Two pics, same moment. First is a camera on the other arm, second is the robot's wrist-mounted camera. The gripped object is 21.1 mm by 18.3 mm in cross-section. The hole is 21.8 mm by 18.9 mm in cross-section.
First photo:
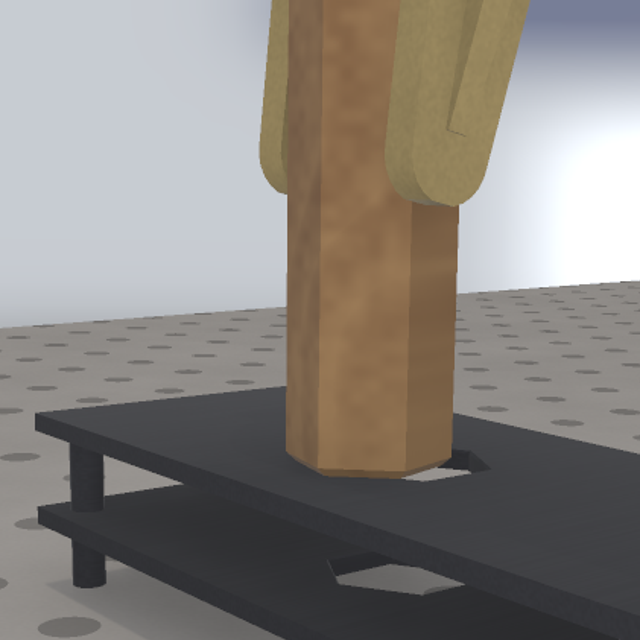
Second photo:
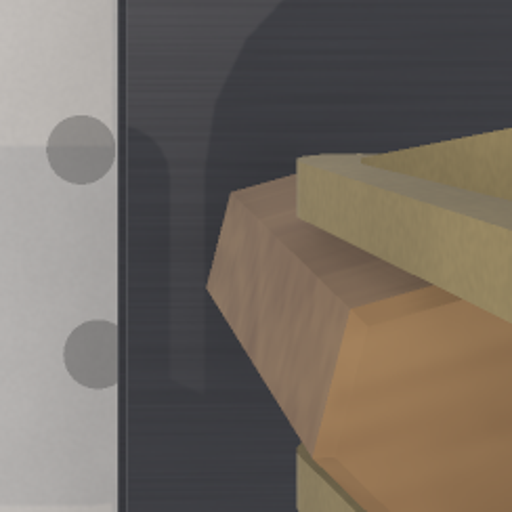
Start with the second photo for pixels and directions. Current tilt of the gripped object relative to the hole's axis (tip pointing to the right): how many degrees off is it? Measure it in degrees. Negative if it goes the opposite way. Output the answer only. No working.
0
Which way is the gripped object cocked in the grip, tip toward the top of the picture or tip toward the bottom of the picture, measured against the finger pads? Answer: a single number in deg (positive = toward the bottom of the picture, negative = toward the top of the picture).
0
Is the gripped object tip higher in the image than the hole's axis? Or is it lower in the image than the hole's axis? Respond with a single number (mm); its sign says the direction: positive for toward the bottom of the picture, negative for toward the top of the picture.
-1.4
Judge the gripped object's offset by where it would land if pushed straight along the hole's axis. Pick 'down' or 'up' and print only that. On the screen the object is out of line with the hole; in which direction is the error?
up
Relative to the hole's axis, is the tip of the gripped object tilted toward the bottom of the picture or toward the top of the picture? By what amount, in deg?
0 degrees
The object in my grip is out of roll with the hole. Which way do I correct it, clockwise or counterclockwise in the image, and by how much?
Clockwise, by 16°.
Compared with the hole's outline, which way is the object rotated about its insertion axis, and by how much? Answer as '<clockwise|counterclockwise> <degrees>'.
counterclockwise 16
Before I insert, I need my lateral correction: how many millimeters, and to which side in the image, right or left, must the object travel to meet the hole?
5.5 mm, right
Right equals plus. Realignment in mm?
5.5 mm
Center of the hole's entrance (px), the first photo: (407, 461)
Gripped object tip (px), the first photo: (368, 463)
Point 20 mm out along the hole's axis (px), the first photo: (411, 306)
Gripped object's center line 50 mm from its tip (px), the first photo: (375, 56)
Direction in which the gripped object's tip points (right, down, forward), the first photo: [-0.02, 0.98, 0.20]
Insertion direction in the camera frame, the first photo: [-0.02, 0.98, 0.20]
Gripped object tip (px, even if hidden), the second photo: (299, 259)
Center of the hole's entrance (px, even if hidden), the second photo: (349, 271)
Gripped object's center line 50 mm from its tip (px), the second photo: (407, 365)
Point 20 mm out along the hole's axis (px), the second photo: (391, 307)
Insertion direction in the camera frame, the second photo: [-0.03, 0.00, 1.00]
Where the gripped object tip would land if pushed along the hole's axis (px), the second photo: (298, 259)
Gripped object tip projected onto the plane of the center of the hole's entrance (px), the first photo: (368, 464)
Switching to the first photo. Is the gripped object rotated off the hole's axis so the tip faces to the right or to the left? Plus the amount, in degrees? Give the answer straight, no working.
0 degrees
